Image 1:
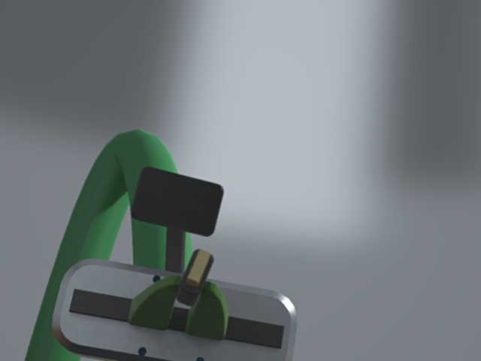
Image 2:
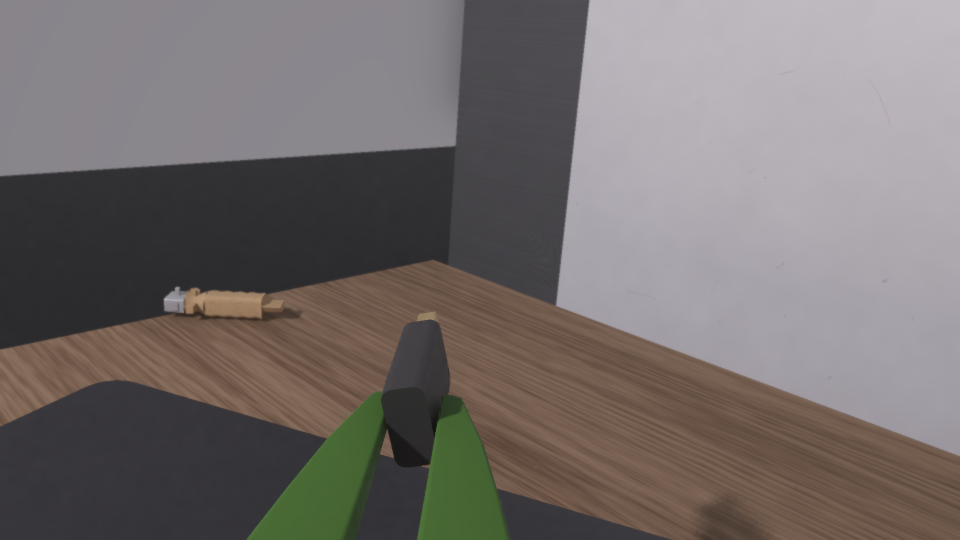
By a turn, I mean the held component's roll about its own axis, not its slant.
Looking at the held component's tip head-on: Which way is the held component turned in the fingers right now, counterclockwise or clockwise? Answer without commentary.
clockwise

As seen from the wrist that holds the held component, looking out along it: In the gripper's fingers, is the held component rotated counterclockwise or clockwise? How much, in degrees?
12 degrees counterclockwise
